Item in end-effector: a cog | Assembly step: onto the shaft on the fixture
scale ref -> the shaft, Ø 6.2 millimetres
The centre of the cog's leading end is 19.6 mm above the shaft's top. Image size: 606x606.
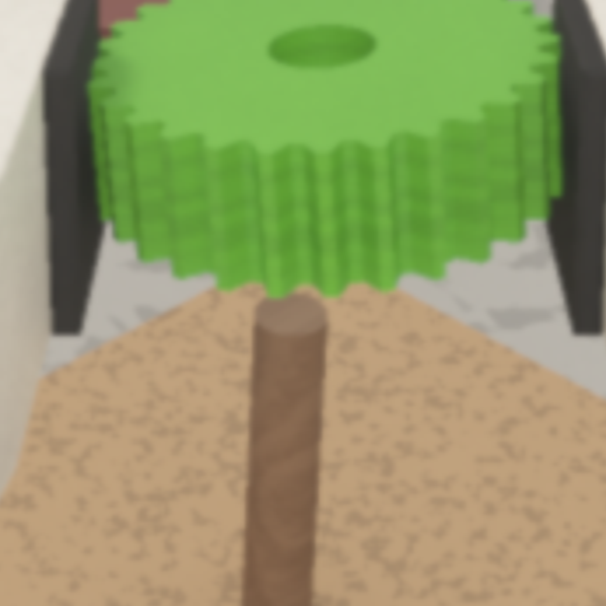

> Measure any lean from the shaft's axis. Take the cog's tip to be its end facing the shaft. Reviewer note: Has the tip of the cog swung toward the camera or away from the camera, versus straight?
The tip has swung 1.7° toward the camera.

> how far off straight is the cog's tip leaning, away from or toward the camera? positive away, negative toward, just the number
-1.7°
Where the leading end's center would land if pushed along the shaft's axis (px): [317, 407]

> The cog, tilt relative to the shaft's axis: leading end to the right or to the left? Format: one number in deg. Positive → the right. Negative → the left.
6.2

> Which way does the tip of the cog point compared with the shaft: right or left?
Right
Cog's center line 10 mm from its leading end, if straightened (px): [337, 49]

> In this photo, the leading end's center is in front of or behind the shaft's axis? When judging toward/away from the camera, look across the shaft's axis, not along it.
In front
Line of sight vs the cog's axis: 63.1 deg
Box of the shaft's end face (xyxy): [253, 292, 328, 335]
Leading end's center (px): [330, 175]
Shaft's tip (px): [290, 313]
